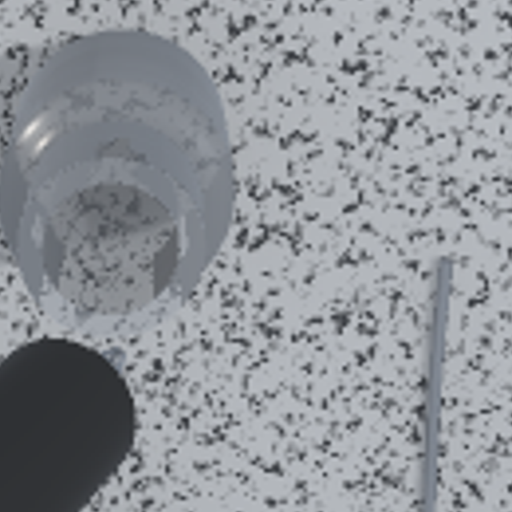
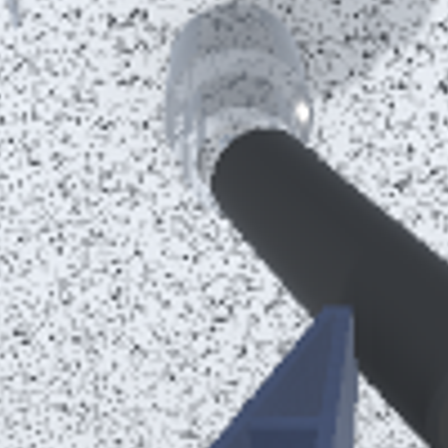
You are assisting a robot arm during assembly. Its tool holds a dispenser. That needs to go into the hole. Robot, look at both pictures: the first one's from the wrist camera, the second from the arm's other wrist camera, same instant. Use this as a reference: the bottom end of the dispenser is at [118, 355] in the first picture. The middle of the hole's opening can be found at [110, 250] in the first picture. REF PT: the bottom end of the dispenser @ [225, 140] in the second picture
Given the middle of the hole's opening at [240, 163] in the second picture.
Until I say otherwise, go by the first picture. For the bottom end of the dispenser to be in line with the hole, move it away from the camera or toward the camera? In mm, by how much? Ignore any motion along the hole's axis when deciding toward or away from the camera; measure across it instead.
Toward, 10.5 mm
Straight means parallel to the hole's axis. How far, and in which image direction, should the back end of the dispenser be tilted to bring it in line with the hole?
18.5° to the right
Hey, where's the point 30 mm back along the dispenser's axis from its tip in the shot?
[29, 444]
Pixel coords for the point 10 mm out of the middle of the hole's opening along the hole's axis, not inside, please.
[108, 274]
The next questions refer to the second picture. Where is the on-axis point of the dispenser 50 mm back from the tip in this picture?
[333, 248]
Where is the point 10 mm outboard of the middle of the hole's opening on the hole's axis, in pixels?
[242, 184]
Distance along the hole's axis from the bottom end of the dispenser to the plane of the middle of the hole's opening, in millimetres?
11.0 mm
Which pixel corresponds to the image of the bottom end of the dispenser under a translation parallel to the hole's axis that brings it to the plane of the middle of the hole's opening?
[224, 118]
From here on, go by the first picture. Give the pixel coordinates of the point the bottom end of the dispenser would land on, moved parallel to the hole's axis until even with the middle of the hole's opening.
[119, 324]
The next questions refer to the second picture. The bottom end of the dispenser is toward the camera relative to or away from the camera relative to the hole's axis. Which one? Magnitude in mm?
Toward, 10.3 mm
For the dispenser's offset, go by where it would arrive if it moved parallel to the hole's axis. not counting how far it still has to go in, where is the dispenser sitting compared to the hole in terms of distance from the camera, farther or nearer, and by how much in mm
nearer, 10.3 mm
